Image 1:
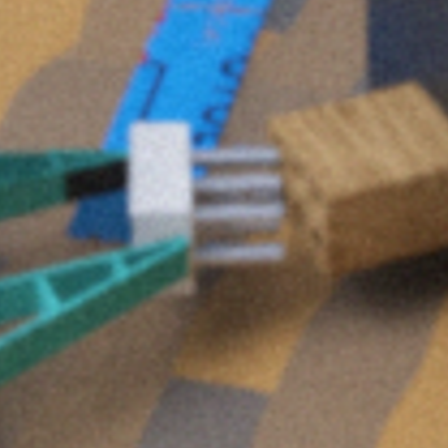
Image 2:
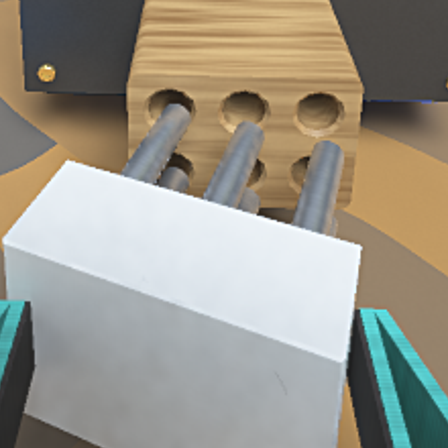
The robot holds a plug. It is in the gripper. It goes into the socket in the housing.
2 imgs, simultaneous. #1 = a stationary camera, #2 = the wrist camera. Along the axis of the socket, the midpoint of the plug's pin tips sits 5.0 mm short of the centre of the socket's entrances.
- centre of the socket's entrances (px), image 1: (297, 197)
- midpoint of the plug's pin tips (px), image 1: (279, 204)
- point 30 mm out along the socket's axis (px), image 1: (182, 227)
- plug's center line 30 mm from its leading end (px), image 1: (155, 209)
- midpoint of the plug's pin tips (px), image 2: (247, 167)
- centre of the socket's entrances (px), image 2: (242, 144)
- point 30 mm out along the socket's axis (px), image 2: (255, 319)
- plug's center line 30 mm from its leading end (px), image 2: (175, 343)
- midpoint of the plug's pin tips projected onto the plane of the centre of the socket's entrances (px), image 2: (246, 145)
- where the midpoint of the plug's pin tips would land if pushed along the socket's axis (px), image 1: (298, 199)
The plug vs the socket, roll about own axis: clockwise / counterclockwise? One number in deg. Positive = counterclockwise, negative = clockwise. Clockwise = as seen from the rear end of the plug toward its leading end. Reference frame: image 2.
-0.1
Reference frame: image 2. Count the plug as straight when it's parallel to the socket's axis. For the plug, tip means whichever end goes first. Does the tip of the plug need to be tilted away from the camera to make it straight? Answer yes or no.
no
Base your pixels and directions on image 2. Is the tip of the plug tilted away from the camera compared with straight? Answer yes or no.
yes
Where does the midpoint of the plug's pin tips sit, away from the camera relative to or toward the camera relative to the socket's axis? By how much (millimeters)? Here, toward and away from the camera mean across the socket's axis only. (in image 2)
away, 0.3 mm
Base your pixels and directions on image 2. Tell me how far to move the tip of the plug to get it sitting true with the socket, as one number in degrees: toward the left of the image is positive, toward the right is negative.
19.1°
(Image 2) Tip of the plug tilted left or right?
Right
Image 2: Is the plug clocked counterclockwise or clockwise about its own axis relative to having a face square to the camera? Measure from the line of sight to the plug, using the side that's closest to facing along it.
counterclockwise
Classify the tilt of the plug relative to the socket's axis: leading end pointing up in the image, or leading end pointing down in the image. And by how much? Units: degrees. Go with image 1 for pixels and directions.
down, 12.6°
